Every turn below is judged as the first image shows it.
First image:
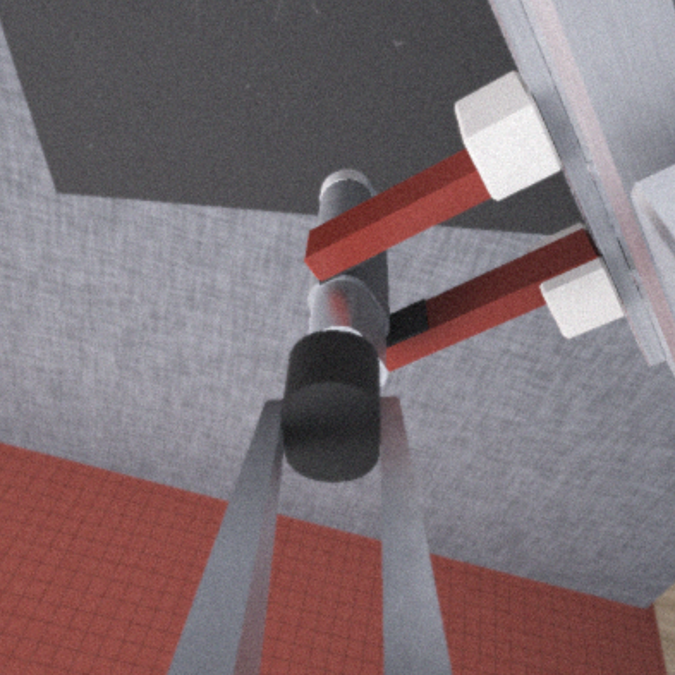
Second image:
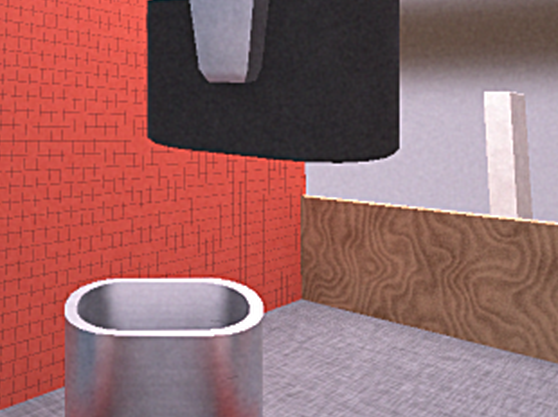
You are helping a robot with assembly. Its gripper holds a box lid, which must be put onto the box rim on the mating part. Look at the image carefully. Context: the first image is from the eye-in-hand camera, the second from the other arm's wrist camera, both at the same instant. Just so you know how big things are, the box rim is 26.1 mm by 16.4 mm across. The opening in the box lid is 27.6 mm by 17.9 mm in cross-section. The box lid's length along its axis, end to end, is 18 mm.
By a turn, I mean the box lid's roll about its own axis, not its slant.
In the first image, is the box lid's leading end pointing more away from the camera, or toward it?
Away

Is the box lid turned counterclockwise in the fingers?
No

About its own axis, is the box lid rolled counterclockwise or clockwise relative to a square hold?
Clockwise
